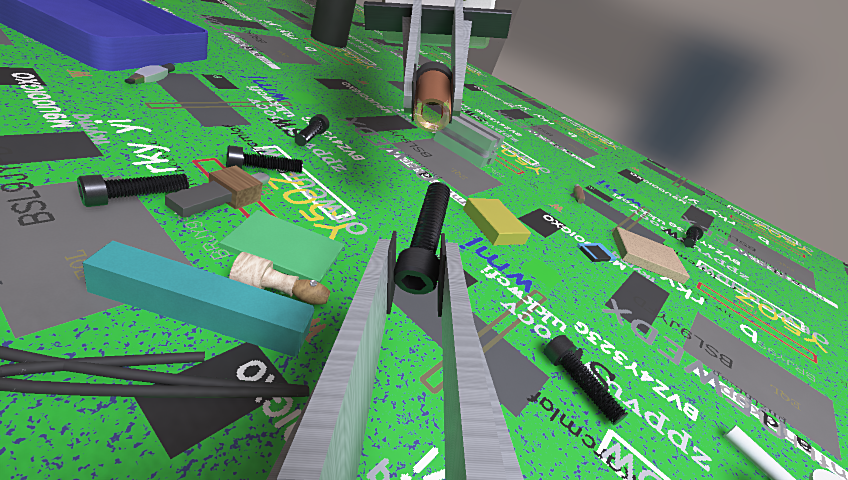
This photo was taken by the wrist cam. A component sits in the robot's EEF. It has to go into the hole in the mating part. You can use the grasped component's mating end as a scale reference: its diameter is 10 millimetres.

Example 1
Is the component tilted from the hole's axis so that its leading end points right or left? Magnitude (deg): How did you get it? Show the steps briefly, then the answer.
Leading end at (439, 190)
30 mm back along its center line: (424, 244)
If it were straight, that would be at (437, 246)
The difference has a component of 13.4 px left
At about 2.75 px/mm, that's 13.4 / 2.75 = 4.9 mm
Its back end leans asin(4.9 / 30) = 9° that way, so its leading end points right
Answer: Right, 9 degrees
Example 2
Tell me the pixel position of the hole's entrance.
(431, 115)
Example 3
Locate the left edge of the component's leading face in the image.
(427, 188)
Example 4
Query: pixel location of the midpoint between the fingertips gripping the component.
(417, 261)
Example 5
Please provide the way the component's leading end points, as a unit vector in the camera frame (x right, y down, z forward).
[0.20, -0.73, 0.65]
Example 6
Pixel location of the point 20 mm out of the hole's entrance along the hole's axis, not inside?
(430, 139)
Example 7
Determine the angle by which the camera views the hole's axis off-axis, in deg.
32 degrees
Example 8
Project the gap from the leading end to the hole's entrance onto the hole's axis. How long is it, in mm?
55.2 mm
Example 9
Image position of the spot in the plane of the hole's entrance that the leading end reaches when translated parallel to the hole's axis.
(441, 116)
